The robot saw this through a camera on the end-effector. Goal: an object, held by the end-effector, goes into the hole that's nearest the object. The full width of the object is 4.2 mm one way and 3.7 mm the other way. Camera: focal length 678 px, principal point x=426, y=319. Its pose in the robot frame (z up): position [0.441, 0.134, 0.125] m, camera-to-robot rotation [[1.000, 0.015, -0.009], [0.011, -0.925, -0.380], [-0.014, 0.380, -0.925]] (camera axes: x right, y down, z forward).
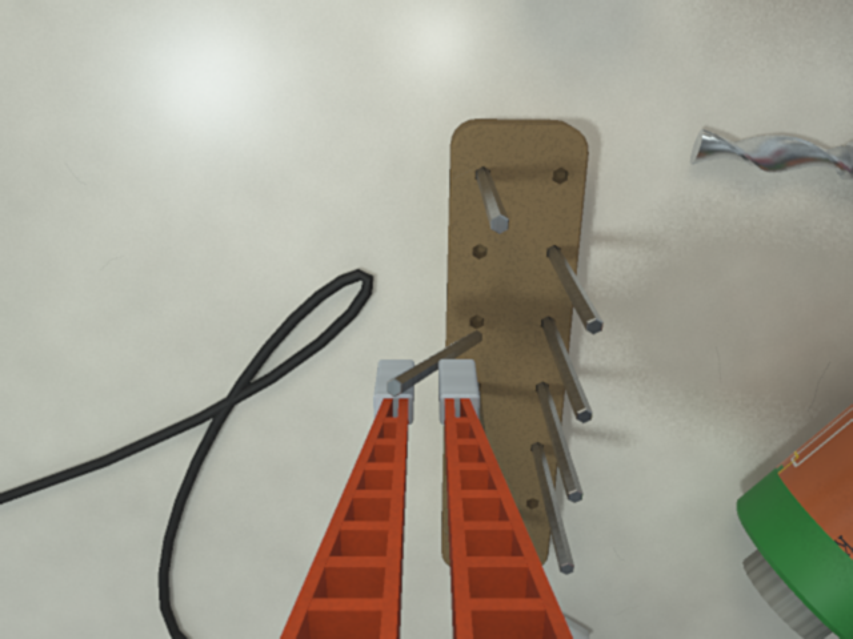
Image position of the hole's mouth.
x=476, y=322
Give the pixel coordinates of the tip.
x=476, y=336
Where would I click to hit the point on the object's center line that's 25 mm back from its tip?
x=449, y=353
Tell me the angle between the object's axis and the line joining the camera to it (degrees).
19.6°
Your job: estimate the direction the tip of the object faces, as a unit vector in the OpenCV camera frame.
[0.35, -0.15, 0.92]
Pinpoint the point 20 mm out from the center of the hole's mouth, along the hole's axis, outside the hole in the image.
x=480, y=348
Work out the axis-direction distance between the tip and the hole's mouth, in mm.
11.0 mm
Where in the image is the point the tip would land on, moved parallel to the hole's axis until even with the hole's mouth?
x=474, y=322
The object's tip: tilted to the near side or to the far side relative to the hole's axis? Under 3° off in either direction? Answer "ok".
Far side
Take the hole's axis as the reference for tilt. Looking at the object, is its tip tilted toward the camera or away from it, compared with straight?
away
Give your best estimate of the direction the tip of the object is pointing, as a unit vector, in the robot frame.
[0.34, -0.21, -0.92]
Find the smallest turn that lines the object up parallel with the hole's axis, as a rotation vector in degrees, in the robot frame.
[12, 20, 0]
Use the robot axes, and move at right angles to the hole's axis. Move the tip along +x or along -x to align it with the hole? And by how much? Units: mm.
+x, 0.6 mm
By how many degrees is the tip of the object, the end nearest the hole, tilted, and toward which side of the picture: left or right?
17.8° to the right
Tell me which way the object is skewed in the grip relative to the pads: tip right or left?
Right
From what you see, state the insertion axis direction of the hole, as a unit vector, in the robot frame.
[0.00, 0.00, -1.00]
